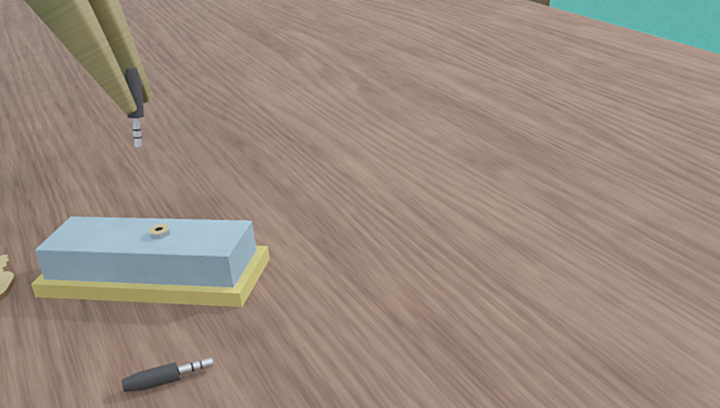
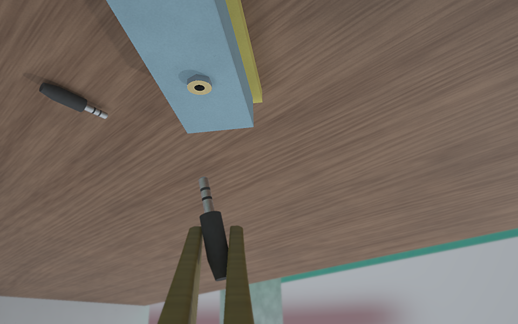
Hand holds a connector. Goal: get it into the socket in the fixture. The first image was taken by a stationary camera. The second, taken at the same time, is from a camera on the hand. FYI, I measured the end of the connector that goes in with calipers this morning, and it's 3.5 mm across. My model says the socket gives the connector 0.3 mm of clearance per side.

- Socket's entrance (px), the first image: [158, 229]
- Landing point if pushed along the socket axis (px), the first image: [156, 225]
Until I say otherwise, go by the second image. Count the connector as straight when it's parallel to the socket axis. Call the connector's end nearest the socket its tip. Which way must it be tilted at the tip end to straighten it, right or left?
right
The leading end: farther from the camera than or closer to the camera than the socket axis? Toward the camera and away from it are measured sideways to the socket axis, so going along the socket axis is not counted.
Closer
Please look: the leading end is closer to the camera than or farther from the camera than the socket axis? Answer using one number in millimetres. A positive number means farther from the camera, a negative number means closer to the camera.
-3.5
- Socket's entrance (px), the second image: [199, 87]
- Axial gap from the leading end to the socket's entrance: 40.8 mm
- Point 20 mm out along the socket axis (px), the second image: [197, 131]
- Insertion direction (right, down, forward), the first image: [0.09, 0.89, 0.45]
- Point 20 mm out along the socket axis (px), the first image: [150, 191]
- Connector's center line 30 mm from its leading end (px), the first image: [132, 81]
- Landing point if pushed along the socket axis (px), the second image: [205, 82]
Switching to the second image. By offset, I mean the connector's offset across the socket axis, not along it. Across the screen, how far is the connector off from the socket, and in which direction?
2.4 mm to the right
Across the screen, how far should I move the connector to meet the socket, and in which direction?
2.4 mm to the left
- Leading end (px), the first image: [138, 147]
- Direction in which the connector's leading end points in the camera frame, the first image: [0.01, 0.96, 0.28]
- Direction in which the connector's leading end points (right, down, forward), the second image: [-0.23, -0.88, 0.41]
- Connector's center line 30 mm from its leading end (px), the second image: [219, 261]
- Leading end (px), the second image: [203, 178]
